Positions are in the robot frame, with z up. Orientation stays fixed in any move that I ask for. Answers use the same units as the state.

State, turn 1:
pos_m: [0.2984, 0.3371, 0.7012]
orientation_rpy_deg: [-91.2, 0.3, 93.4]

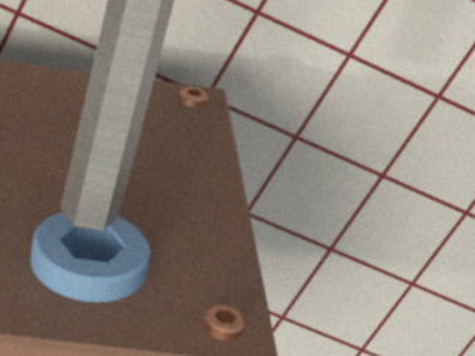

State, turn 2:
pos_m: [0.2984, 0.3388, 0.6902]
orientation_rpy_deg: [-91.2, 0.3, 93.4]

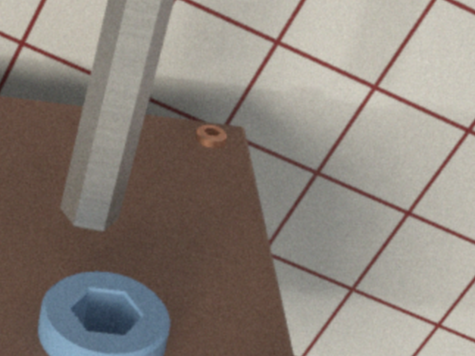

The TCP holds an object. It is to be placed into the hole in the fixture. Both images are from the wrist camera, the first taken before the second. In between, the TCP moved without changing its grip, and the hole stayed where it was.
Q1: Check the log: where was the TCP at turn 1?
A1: [0.2984, 0.3371, 0.7012]
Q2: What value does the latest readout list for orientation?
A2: [-91.2, 0.3, 93.4]
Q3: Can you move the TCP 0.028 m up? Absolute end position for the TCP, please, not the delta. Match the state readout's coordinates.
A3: [0.2984, 0.3388, 0.7182]
